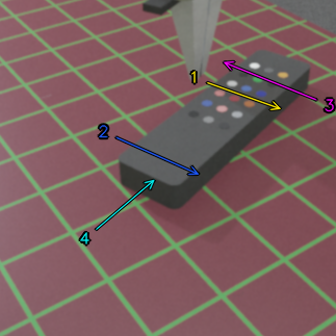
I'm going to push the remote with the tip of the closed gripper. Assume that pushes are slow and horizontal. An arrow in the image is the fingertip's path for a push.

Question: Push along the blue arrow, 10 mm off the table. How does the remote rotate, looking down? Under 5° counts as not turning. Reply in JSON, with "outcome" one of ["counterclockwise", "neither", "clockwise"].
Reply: {"outcome": "counterclockwise"}
